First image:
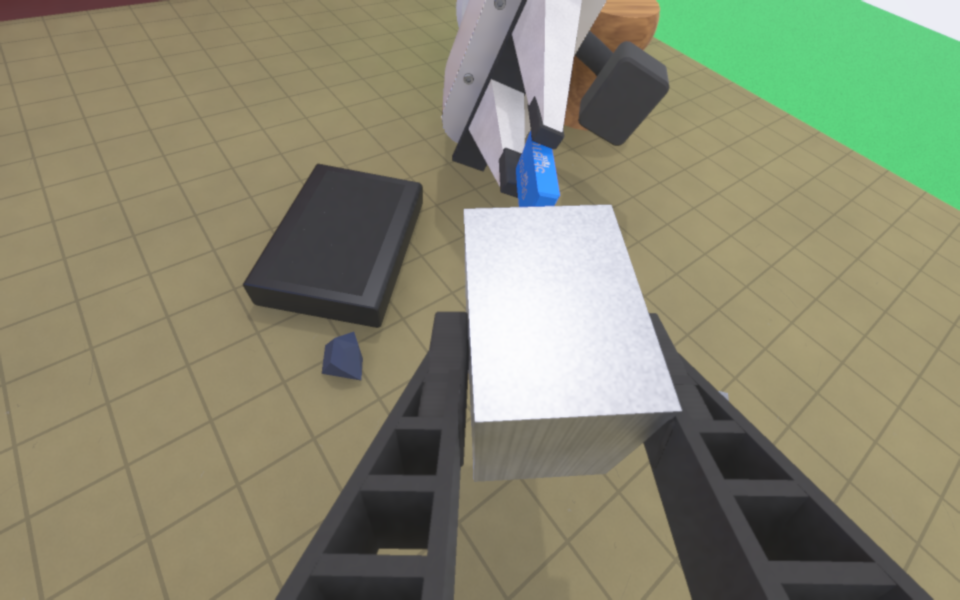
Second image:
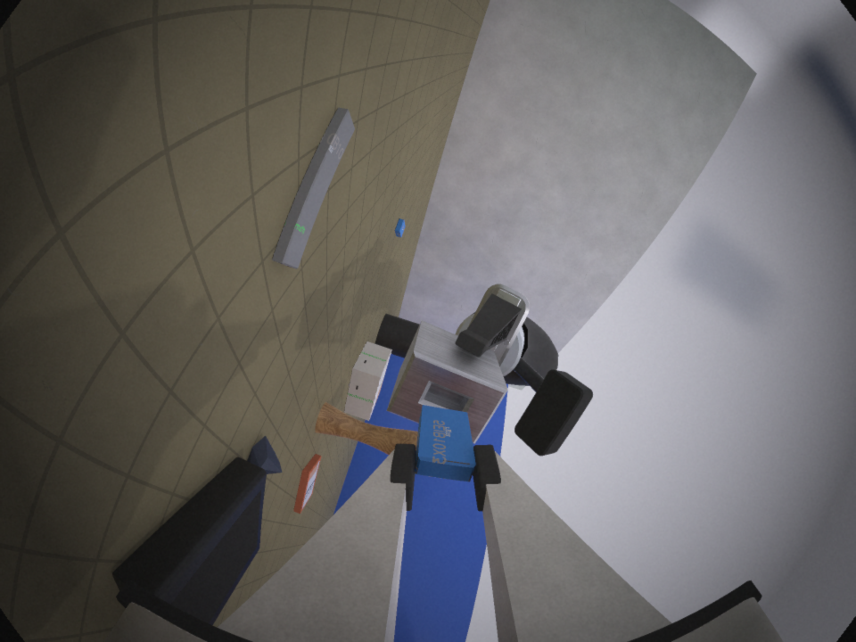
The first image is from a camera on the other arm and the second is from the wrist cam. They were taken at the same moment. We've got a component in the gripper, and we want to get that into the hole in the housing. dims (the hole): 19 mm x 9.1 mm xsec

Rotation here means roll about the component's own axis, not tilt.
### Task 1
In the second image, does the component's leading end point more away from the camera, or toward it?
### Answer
Away
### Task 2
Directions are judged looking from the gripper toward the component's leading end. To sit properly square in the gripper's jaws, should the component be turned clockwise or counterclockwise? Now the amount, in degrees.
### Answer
Counterclockwise, 10°
